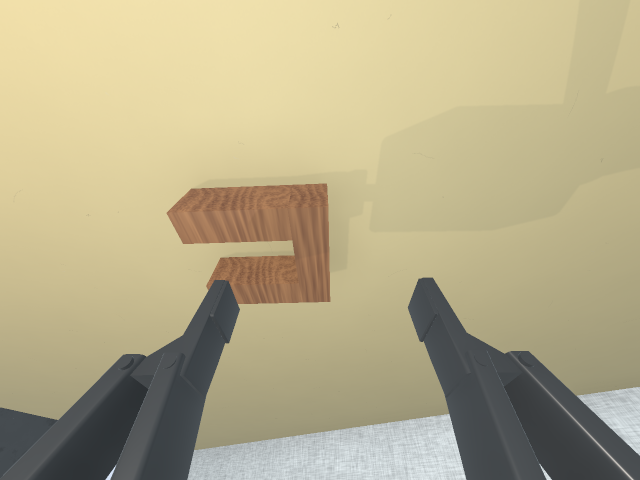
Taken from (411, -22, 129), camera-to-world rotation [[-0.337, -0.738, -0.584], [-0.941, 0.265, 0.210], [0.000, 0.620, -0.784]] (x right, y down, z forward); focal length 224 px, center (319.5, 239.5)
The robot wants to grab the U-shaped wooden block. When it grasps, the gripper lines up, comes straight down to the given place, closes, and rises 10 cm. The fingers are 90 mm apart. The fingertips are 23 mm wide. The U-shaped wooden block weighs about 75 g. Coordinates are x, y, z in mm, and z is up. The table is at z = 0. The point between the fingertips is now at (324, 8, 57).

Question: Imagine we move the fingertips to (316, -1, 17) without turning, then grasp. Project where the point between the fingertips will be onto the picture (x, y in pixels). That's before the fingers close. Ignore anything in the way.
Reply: (339, 249)

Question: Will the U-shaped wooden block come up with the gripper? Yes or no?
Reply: Yes
